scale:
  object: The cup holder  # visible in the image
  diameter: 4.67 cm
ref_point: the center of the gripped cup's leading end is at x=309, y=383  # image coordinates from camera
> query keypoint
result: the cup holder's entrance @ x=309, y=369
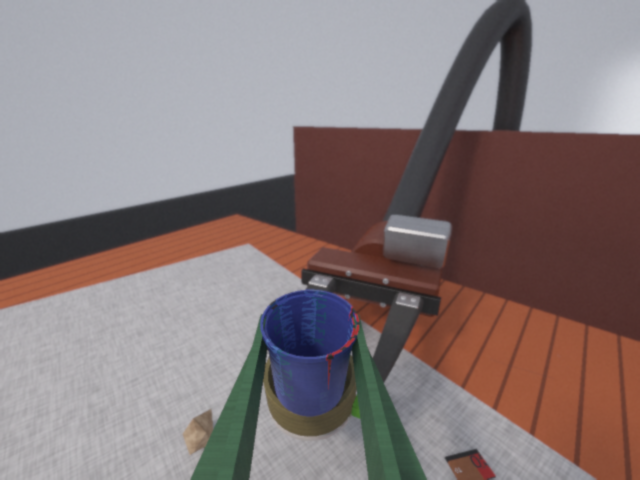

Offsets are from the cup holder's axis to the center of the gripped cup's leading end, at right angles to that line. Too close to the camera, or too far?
Too close.
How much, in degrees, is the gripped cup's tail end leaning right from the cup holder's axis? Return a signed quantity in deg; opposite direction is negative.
3
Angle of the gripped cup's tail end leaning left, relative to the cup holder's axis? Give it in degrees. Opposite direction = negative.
-3
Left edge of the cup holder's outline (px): x=267, y=373
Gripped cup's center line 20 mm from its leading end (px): x=309, y=355
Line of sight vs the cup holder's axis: 39 degrees
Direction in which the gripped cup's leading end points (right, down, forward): [-0.01, 0.88, 0.48]
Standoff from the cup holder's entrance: 6.9 mm
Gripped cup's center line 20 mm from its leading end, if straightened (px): x=307, y=355
